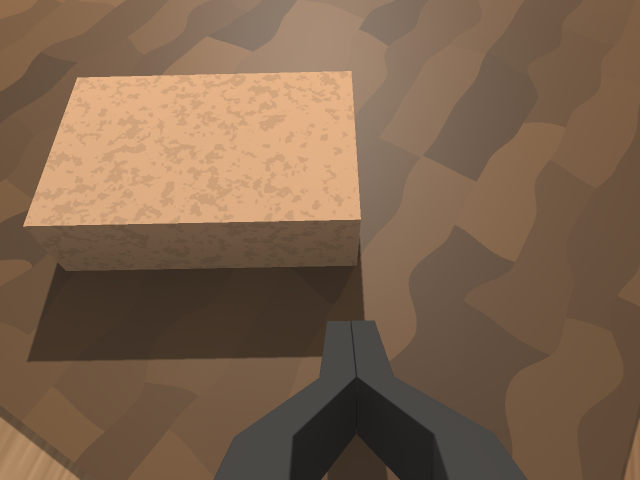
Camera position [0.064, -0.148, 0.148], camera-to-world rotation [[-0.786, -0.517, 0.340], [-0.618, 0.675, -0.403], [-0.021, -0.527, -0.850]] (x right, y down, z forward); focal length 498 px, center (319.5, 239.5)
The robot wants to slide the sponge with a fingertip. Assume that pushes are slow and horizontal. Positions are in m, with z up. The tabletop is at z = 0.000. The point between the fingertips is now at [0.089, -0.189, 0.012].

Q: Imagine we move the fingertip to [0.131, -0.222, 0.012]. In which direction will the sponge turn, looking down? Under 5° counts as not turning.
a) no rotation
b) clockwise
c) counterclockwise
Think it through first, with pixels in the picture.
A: The push goes from [350, 347] to [308, 201].
In the picture, it goes mostly up.
The center of mass is at [212, 168].
The push's line passes right of the center of mass.
Pushing up, right of the center of mass, turns it counterclockwise.
Answer: c

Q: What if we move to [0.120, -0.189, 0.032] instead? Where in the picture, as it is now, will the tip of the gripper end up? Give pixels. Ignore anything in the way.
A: [261, 255]
